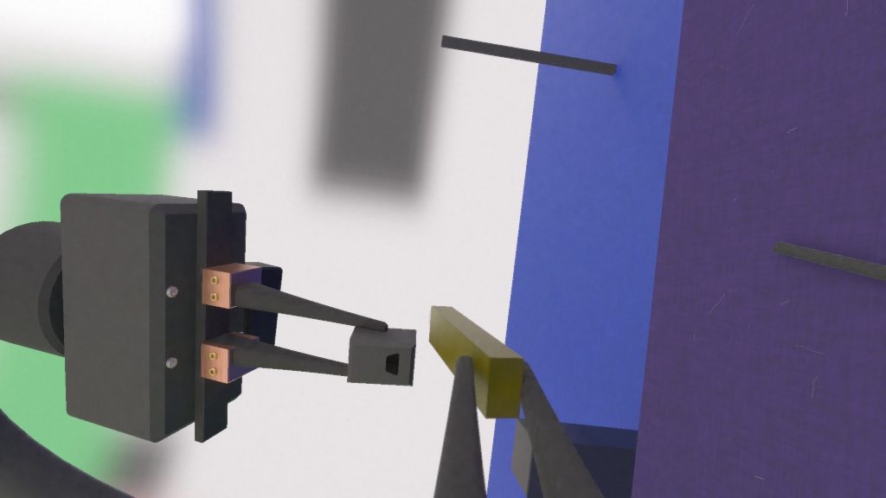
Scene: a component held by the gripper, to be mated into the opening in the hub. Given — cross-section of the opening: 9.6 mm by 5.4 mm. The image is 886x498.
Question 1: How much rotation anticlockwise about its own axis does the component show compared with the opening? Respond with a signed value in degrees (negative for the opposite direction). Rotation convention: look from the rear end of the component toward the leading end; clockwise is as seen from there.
0
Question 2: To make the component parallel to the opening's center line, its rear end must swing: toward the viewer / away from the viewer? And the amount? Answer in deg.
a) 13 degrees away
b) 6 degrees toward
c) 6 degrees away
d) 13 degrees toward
c
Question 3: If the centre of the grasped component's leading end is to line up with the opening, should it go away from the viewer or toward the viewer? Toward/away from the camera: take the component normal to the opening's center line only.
Away
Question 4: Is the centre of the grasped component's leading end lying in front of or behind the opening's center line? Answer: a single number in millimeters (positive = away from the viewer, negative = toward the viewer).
-21.2
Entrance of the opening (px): (392, 364)
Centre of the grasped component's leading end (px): (434, 317)
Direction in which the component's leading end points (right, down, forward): [-0.20, -0.04, 0.98]
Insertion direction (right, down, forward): [-0.05, -0.14, 0.99]
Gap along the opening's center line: 3.3 mm
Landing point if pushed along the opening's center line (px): (433, 315)
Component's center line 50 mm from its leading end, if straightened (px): (440, 365)
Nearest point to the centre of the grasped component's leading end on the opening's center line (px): (391, 367)
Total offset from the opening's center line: 26.9 mm
